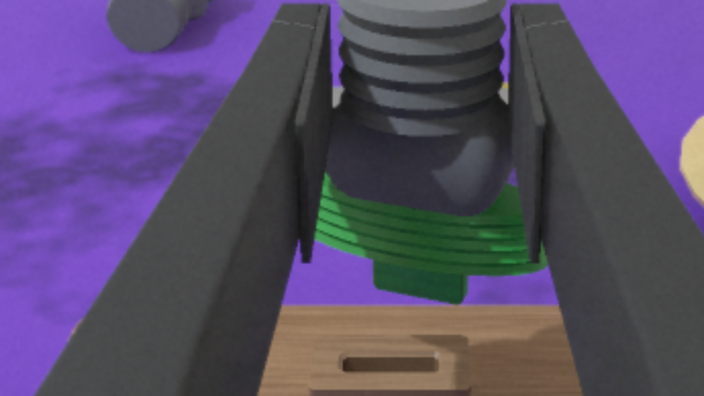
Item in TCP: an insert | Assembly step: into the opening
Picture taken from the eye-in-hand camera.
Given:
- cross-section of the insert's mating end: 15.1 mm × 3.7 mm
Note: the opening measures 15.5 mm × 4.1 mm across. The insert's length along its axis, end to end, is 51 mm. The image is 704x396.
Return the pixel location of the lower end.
(420, 291)
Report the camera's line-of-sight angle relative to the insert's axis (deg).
56
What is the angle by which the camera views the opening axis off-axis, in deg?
53
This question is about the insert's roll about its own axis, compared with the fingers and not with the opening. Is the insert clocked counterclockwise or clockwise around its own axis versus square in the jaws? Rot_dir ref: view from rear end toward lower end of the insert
Clockwise
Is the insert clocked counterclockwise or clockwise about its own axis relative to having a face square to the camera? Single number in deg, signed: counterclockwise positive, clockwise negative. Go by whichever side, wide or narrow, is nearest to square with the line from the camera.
-18
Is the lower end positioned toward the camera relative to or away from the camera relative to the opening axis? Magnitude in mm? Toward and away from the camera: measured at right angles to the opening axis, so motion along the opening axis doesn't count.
2 mm away
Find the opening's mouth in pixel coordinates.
(390, 361)
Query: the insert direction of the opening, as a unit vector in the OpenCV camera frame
[0.00, 0.93, 0.38]
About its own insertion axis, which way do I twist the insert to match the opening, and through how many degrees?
Counterclockwise, through 18 degrees.
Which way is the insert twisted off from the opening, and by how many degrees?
Clockwise, 18°
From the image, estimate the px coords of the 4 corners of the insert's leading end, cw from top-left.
(381, 277), (466, 293), (460, 305), (373, 288)
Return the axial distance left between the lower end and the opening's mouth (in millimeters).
12
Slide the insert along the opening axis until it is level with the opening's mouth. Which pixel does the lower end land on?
(420, 353)
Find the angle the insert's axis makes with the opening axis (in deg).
0
